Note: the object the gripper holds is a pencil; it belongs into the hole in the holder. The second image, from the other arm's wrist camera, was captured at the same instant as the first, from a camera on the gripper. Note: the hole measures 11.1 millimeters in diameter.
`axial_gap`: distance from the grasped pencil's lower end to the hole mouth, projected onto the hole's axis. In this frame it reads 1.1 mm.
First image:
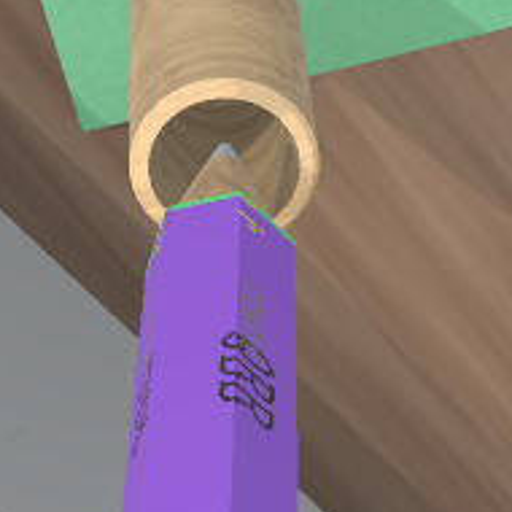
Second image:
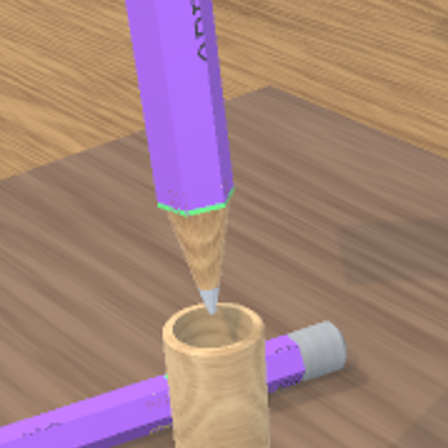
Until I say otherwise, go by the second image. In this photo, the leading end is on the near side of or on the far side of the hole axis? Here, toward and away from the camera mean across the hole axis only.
Far side
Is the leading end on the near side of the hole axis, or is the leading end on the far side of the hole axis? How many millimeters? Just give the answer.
2.0 mm to the far side
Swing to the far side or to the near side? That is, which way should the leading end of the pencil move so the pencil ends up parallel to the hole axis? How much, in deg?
1° to the far side
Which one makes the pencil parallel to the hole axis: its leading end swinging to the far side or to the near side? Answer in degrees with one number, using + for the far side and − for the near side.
1
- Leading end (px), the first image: [224, 149]
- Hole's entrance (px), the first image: [224, 166]
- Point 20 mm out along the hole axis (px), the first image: [233, 308]
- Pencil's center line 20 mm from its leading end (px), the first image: [218, 283]
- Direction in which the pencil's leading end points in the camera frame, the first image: [0.07, -0.32, 0.94]
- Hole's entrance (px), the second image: [213, 326]
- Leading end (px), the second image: [212, 311]
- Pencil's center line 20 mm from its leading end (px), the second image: [192, 171]
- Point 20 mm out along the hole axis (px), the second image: [201, 187]
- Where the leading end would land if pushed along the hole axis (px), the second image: [212, 319]
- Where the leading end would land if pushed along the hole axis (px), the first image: [224, 142]
